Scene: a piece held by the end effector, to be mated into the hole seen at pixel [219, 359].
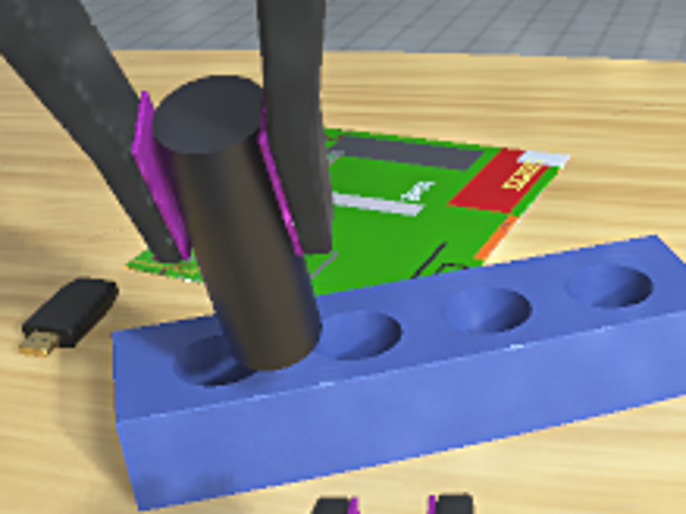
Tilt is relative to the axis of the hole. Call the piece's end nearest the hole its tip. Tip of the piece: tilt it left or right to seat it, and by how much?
Left by 6°
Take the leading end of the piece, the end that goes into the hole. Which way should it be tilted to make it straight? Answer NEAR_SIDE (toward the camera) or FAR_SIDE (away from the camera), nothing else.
NEAR_SIDE
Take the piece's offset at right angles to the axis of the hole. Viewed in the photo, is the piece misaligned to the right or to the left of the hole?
Right
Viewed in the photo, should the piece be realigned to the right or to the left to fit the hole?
Left
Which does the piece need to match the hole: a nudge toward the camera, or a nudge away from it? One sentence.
It needs a nudge away from the camera.
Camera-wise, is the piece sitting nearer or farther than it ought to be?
nearer
